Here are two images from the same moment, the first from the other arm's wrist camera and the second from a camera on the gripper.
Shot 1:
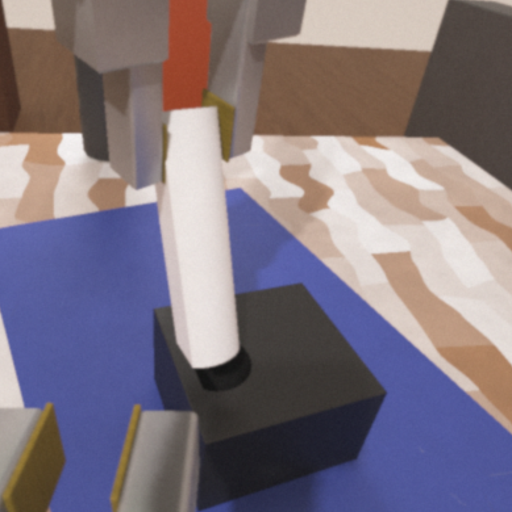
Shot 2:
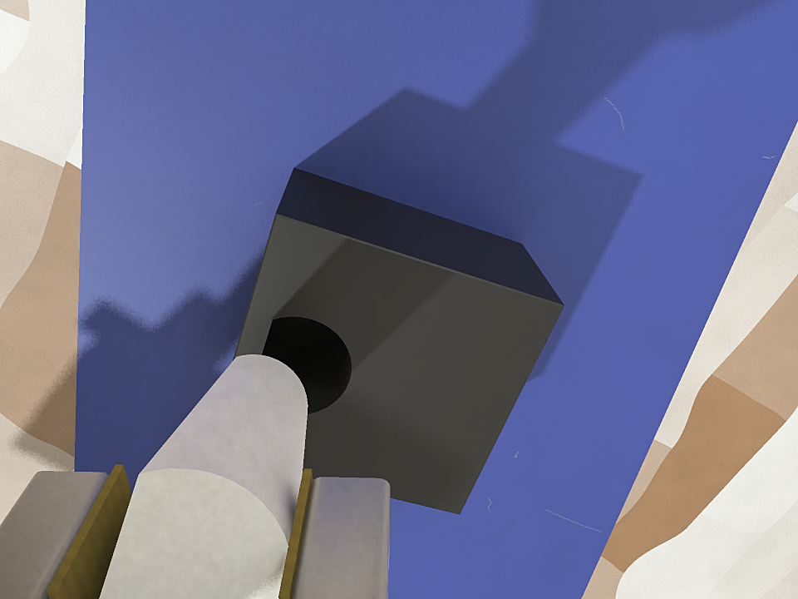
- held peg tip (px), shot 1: [203, 349]
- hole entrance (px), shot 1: [215, 362]
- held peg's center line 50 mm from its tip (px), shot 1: [190, 235]
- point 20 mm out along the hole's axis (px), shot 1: [218, 331]
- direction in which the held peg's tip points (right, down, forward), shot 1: [0.09, 0.93, 0.34]
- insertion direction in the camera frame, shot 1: [-0.09, 0.78, 0.61]
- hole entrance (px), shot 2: [294, 367]
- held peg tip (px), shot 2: [252, 408]
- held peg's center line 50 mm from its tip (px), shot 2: [226, 467]
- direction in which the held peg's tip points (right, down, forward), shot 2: [-0.12, -0.07, 0.99]
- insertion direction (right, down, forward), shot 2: [-0.06, -0.41, 0.91]
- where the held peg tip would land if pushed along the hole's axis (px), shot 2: [261, 376]
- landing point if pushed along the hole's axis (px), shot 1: [201, 375]

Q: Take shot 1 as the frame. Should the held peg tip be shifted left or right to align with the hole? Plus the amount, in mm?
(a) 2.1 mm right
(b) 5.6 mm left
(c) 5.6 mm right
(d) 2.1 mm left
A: c

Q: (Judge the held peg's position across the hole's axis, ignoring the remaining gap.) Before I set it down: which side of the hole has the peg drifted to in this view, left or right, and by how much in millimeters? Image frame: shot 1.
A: Left, 5.6 millimeters

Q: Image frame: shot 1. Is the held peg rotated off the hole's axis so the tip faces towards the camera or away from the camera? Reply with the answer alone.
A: towards

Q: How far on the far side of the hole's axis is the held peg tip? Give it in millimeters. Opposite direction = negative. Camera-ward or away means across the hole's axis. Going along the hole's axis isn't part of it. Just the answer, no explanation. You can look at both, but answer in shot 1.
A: -8.8

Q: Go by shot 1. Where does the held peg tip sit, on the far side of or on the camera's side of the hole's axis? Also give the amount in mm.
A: camera's side, 8.8 mm
